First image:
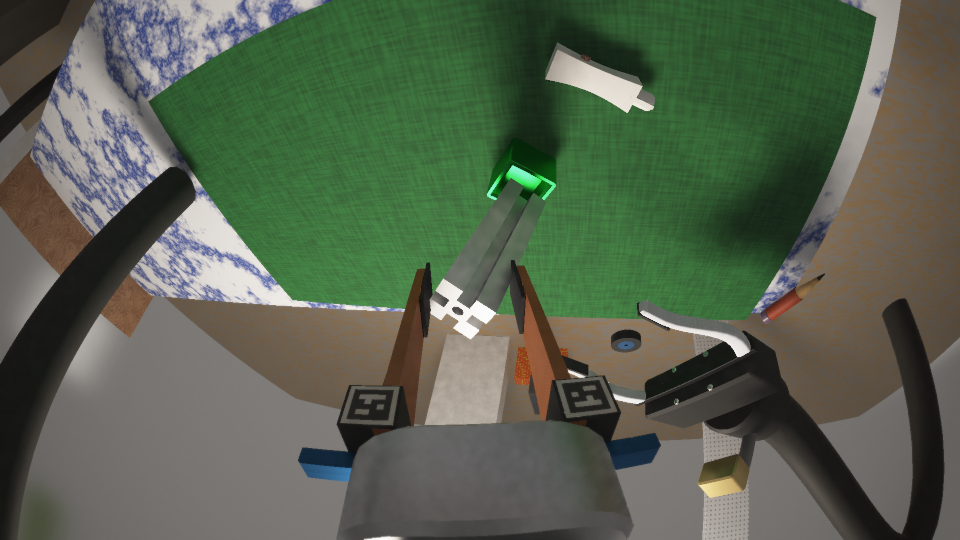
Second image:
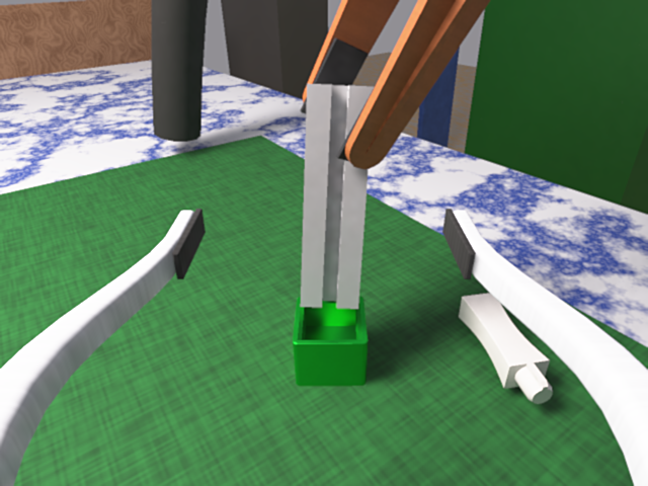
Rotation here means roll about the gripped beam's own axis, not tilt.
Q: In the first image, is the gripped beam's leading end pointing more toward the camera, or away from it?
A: Away
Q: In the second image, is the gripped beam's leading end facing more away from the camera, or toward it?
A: Away
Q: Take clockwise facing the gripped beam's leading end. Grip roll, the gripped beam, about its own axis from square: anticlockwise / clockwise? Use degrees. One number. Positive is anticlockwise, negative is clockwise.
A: 27
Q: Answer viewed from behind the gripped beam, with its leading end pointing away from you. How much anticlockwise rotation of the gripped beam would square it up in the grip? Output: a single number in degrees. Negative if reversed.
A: 27
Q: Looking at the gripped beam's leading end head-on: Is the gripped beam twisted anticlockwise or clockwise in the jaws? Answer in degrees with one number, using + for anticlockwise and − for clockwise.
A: 27
